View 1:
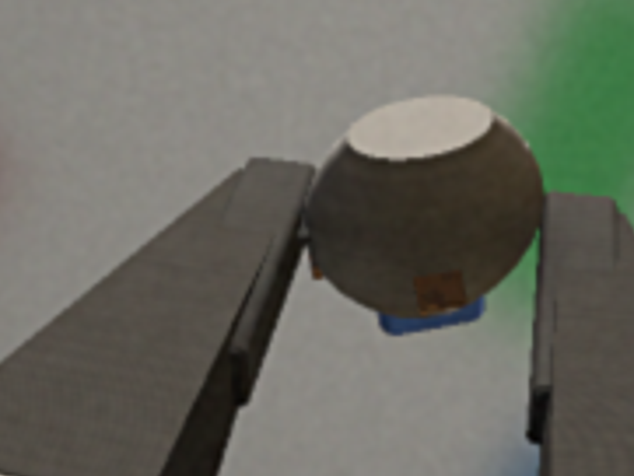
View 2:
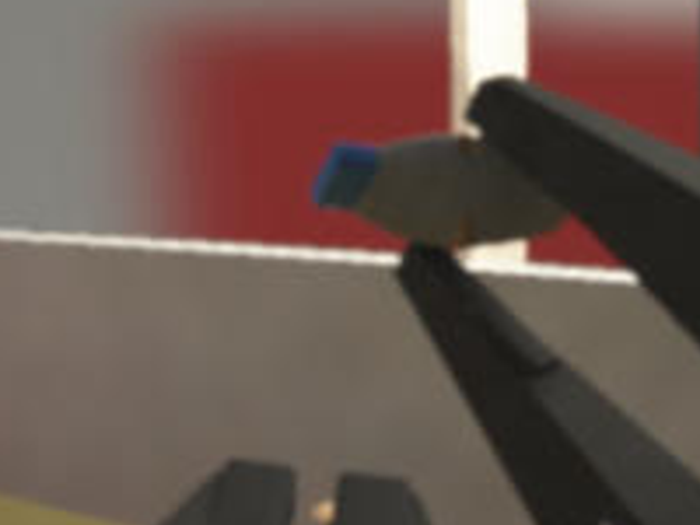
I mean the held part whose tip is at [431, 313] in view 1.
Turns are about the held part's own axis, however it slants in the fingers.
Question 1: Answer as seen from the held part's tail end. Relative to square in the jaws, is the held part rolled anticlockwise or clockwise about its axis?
Anticlockwise
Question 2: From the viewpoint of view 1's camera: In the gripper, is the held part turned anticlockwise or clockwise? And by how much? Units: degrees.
Anticlockwise, 18°
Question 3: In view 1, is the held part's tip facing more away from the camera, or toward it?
Away
